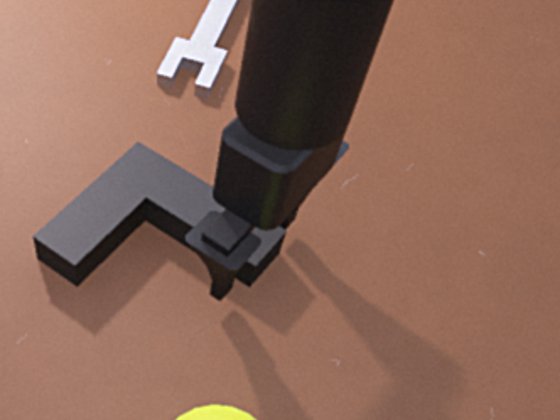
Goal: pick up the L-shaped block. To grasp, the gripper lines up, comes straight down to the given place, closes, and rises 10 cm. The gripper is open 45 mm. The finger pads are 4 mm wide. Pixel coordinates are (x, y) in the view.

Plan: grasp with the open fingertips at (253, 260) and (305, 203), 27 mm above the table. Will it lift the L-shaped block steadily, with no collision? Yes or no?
No
